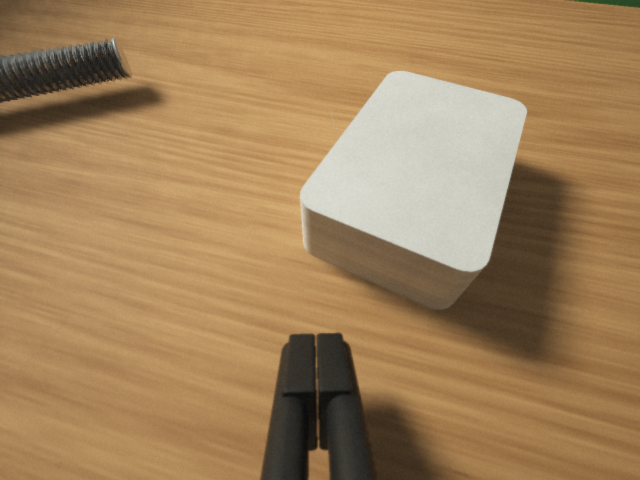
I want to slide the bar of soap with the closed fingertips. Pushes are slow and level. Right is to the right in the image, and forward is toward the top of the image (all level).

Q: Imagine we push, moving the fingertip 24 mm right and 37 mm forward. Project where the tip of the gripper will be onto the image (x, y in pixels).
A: (388, 245)

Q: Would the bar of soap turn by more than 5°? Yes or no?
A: No
